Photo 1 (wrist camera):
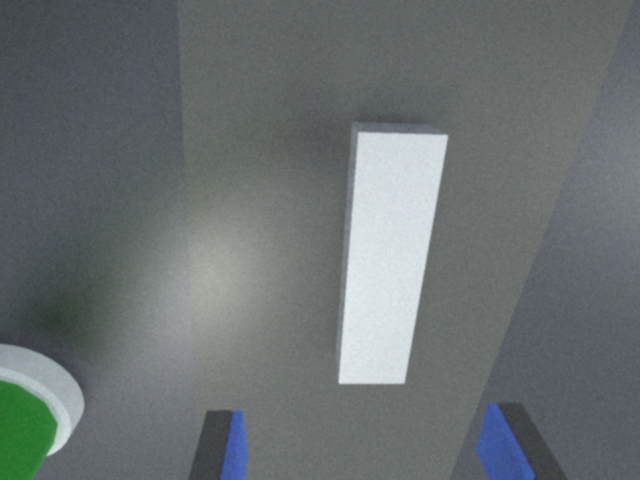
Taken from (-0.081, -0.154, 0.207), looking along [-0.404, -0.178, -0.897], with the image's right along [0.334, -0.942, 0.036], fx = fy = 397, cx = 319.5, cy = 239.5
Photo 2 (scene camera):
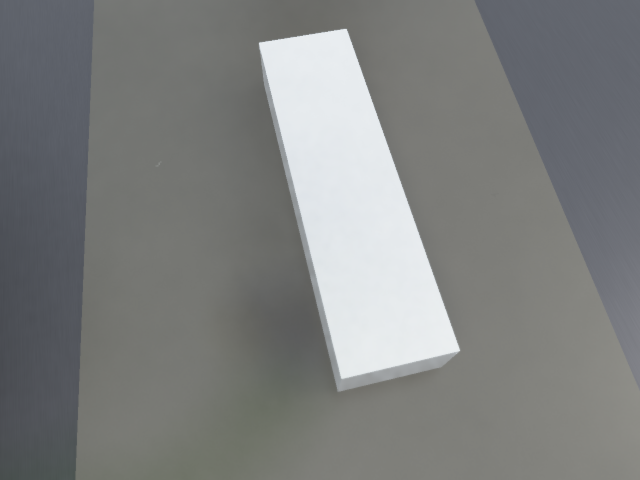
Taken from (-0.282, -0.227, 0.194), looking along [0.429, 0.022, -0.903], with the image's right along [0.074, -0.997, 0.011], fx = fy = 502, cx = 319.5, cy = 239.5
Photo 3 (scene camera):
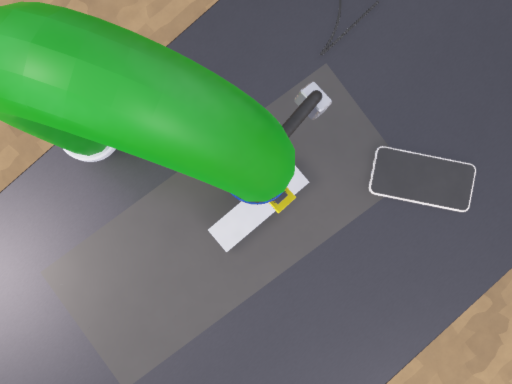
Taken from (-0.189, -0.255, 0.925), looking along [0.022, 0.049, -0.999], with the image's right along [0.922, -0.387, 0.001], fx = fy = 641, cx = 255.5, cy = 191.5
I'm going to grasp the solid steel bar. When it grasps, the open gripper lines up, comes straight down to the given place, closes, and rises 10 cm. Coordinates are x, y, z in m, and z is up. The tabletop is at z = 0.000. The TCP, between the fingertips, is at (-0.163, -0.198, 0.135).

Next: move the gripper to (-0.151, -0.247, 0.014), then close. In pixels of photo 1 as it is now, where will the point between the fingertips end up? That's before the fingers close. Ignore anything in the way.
(423, 241)

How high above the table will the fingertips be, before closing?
0.014 m

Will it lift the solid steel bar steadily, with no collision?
No.

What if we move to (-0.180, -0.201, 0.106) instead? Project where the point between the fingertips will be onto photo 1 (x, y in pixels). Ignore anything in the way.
(341, 390)

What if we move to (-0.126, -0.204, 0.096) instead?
(409, 250)
